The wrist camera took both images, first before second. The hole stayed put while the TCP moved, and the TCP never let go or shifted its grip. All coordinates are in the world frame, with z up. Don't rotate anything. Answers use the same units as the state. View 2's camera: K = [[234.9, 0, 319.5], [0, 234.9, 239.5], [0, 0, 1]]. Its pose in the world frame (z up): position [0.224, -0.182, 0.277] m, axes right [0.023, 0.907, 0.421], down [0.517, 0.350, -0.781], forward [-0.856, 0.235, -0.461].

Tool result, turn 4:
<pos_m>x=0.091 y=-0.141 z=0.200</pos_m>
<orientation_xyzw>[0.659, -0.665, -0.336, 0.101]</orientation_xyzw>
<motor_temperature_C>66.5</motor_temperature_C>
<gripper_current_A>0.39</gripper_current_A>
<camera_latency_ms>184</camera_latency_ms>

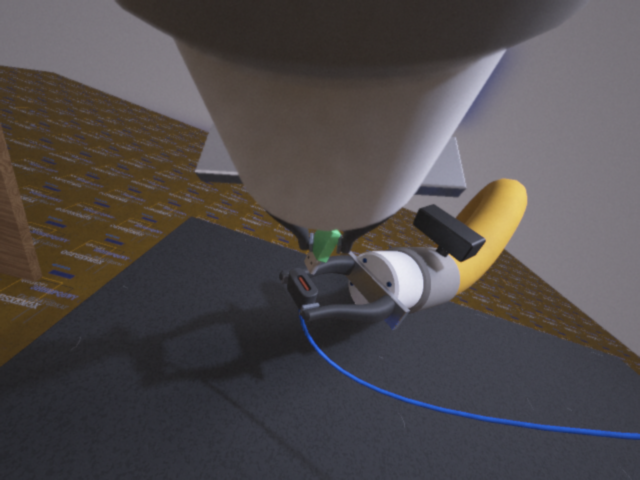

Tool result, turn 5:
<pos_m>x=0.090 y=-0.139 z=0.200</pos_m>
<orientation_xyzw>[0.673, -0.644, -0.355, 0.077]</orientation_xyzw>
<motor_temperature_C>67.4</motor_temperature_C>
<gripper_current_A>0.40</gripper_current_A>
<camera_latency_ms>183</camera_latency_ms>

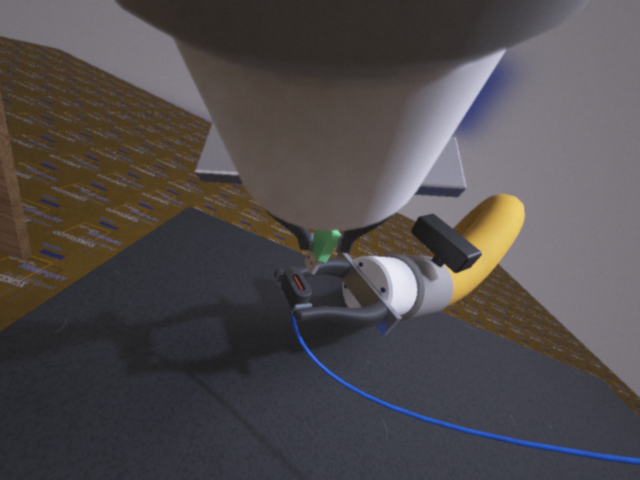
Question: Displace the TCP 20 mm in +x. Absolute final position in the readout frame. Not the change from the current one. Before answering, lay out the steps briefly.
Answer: Now at x=0.090 y=-0.139 z=0.200
Move by x=0.020 y=0.000 z=0.000
x: 0.090 + 0.020 = 0.110
y: -0.139 + 0.000 = -0.139
z: 0.200 + 0.000 = 0.200
Answer: x=0.110 y=-0.139 z=0.200

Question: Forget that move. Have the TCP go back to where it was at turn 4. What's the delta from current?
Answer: x=0.001 y=-0.002 z=0.000
